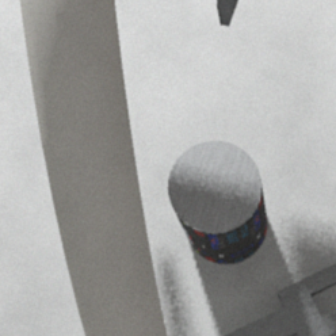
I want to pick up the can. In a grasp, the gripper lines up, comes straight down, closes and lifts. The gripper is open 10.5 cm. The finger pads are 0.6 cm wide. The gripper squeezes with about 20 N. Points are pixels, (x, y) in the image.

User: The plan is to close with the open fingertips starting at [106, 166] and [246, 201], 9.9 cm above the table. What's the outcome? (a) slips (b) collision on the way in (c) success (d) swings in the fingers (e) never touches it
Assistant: b
